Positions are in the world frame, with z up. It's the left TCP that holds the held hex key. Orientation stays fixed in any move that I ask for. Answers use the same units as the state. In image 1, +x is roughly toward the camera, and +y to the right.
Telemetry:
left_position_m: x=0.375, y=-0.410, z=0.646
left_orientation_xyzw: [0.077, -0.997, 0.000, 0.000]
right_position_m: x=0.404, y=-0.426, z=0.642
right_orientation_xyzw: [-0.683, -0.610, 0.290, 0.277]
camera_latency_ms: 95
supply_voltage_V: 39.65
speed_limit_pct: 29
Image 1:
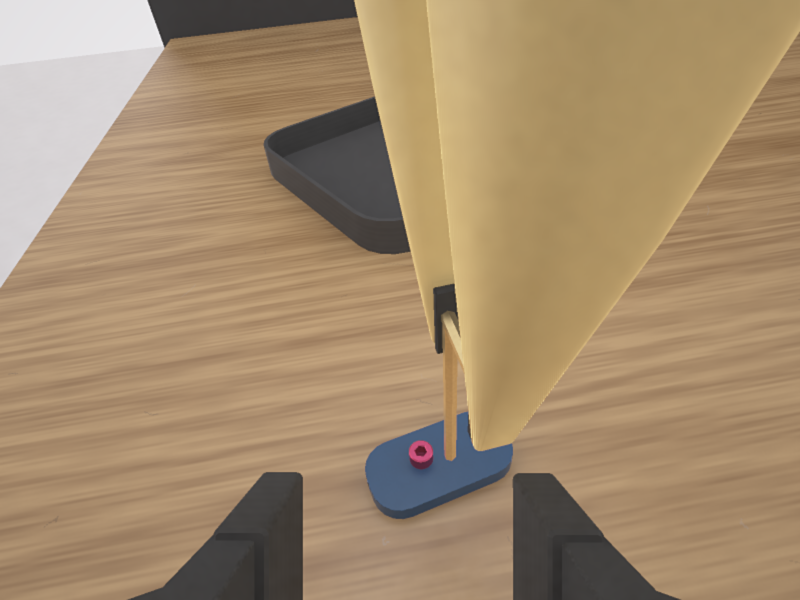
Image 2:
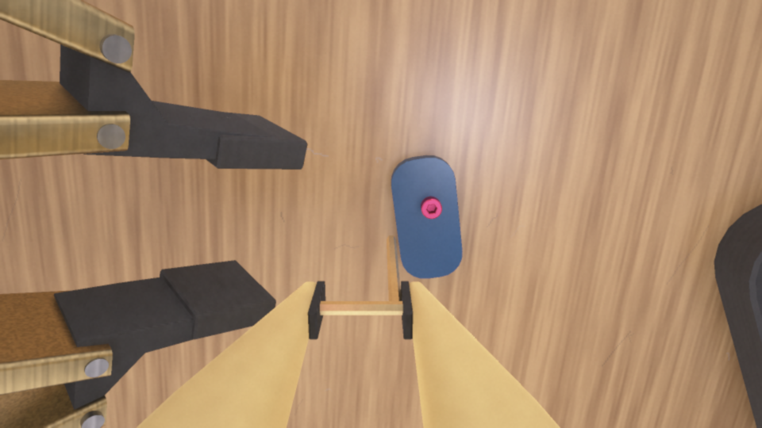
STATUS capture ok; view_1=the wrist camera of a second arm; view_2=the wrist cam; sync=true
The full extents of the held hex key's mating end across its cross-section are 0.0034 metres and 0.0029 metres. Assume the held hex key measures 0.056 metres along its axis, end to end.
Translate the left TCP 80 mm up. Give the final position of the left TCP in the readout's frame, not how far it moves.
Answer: x=0.375, y=-0.410, z=0.726
